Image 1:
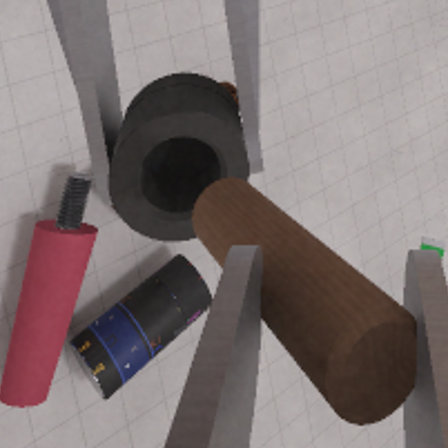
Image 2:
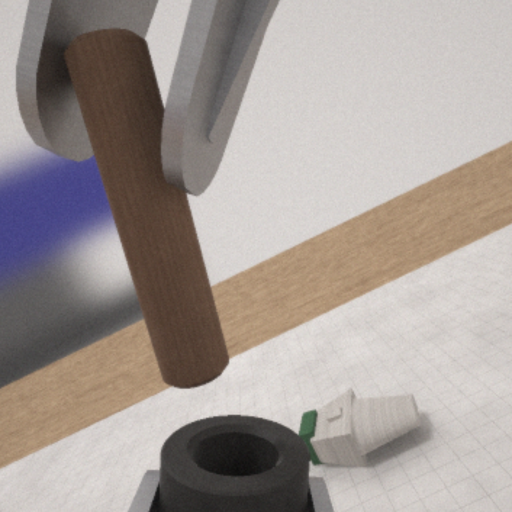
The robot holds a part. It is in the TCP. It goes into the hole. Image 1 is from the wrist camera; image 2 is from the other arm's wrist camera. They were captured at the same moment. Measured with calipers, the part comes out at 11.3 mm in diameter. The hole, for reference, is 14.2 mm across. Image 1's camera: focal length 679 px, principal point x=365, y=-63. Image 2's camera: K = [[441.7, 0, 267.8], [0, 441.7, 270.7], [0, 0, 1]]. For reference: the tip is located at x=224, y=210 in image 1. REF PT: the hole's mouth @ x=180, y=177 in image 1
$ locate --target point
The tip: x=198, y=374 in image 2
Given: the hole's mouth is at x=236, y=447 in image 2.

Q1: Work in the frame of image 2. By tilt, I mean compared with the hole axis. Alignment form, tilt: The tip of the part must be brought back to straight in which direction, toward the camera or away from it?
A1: The tip must be brought back 5° toward the camera.
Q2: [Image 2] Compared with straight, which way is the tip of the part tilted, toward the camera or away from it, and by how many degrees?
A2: Away from the camera, 5°
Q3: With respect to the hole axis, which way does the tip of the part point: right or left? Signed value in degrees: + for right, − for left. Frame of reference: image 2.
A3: 16
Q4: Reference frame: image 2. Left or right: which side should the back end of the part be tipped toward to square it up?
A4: Right
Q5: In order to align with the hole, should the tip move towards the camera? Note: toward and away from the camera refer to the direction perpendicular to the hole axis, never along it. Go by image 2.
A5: Yes
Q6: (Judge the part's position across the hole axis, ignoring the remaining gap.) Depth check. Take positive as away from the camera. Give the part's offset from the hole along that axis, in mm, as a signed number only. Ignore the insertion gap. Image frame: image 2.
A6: +3
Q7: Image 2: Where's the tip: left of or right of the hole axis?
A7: Left
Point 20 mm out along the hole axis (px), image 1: x=178, y=236
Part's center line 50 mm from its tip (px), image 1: x=374, y=361
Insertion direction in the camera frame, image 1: [-0.25, -0.10, 0.96]
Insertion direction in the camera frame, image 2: [-0.05, 0.99, 0.12]
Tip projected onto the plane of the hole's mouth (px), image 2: x=195, y=439
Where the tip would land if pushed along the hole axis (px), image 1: x=221, y=180
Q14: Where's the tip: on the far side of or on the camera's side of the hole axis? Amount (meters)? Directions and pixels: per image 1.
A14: Far side, 0.001 m
